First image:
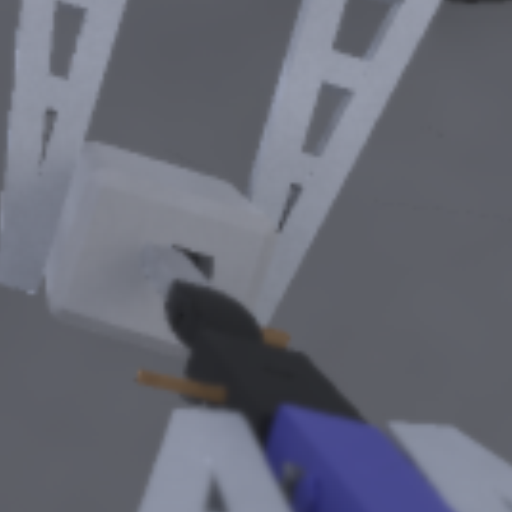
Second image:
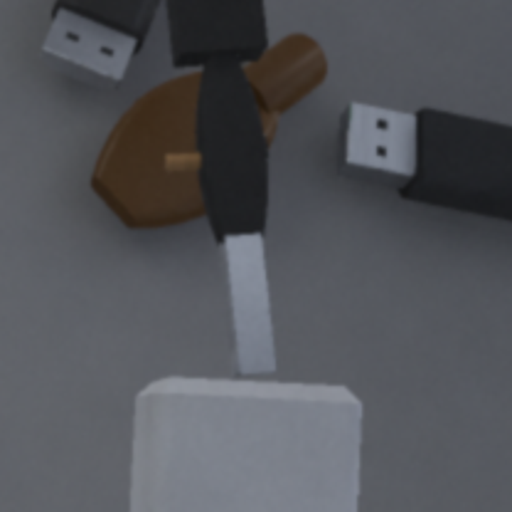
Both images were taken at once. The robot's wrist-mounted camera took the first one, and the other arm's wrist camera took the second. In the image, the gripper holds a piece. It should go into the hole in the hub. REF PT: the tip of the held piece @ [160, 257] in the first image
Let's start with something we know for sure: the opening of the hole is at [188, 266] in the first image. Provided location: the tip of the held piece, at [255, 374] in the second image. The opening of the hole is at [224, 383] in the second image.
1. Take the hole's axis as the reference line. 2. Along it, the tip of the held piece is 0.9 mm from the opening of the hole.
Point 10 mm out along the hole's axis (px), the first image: [200, 286]
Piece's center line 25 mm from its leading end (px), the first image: [229, 344]
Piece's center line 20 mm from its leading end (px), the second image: [231, 156]
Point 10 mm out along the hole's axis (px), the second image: [229, 271]
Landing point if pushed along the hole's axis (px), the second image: [254, 384]
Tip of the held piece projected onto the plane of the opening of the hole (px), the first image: [159, 256]
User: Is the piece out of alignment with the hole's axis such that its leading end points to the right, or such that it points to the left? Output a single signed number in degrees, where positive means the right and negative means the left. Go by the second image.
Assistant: 9
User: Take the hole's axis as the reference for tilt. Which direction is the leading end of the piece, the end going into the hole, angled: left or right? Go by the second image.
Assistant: right
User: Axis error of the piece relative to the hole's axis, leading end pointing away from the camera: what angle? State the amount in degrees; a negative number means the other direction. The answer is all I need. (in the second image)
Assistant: -2
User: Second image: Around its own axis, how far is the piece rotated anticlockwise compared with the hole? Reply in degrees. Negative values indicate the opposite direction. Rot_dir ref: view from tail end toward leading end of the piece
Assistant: 2
